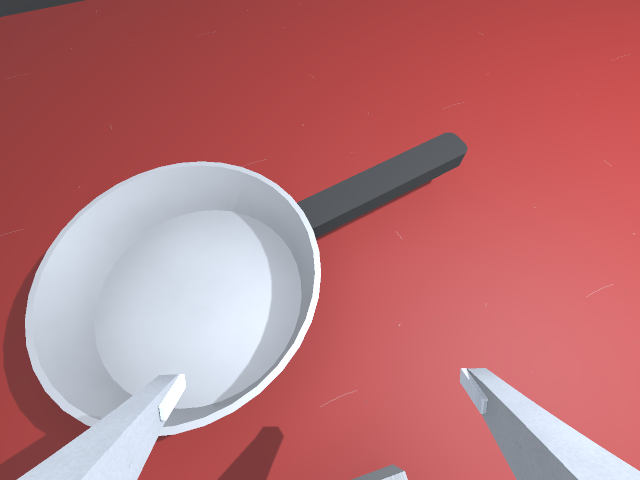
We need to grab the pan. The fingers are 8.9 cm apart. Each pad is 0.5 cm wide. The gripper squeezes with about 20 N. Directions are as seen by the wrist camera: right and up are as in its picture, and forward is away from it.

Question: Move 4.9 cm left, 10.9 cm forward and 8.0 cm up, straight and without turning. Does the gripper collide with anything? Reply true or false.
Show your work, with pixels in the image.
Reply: Path of the gripper's tip: [322, 377] to [245, 184]
Height above the table: 10.4 cm to 4.7 cm
Nothing is in the way.
Answer: false

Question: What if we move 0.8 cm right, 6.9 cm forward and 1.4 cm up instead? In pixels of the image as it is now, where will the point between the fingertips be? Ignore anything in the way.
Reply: [336, 297]

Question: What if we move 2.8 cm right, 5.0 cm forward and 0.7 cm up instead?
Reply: [380, 320]

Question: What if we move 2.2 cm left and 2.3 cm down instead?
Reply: [254, 448]

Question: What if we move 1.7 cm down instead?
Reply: [321, 430]
